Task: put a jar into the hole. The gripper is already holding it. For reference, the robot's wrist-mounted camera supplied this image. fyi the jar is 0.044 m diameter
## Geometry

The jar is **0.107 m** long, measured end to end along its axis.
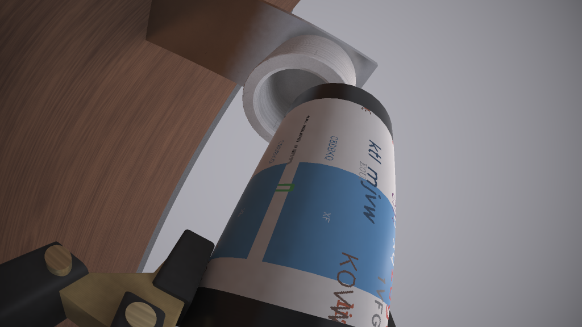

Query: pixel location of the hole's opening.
[295, 109]

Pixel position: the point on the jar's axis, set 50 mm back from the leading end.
[313, 235]

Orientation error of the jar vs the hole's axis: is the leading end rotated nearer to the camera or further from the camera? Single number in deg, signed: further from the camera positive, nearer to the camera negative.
-2

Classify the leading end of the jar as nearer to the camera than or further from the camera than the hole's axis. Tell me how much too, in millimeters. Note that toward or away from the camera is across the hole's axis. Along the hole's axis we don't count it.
Nearer, 15.9 mm

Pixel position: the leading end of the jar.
[338, 129]

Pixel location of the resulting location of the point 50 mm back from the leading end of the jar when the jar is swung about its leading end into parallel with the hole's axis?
[319, 233]

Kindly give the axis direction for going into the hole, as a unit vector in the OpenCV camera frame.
[0.24, -0.65, 0.72]

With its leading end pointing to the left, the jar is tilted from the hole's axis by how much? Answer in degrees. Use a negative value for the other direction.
-1

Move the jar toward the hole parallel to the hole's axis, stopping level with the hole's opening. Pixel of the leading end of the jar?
[343, 97]

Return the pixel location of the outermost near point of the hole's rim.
[305, 72]

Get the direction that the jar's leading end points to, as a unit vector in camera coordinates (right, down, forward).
[0.27, -0.67, 0.69]

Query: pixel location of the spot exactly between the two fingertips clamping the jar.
[290, 295]

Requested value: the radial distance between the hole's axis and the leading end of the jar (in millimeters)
27.4 mm
